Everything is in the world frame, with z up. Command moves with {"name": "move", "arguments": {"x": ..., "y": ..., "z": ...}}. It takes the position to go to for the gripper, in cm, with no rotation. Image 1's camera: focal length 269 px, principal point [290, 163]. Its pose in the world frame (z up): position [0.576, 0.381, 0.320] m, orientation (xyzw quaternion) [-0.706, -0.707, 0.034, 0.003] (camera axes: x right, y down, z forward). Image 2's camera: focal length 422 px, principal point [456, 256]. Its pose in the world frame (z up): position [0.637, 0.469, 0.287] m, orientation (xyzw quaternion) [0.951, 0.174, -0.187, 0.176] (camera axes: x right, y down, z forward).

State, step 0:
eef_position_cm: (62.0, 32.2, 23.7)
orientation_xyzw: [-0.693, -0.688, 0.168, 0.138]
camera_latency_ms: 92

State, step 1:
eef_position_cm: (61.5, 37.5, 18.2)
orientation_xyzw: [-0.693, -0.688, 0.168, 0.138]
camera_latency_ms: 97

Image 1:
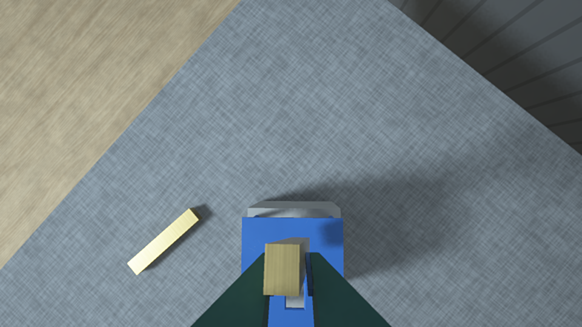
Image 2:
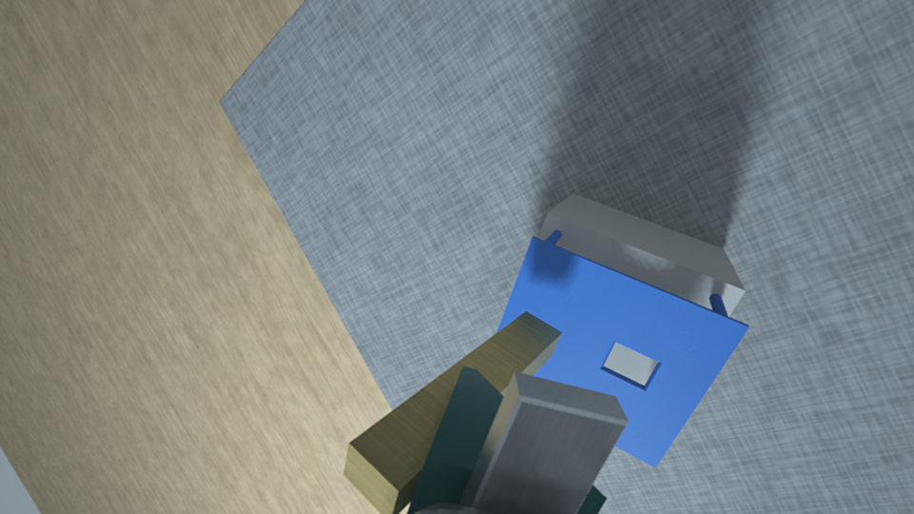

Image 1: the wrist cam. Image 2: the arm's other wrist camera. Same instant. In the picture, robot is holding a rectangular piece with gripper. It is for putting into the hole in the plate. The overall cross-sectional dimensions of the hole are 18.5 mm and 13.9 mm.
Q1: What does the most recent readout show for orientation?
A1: [-0.693, -0.688, 0.168, 0.138]
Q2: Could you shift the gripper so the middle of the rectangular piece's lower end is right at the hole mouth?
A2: {"name": "move", "arguments": {"x": 65.4, "y": 37.1, "z": 16.5}}
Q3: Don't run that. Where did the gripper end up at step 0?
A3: (62.0, 32.2, 23.7)
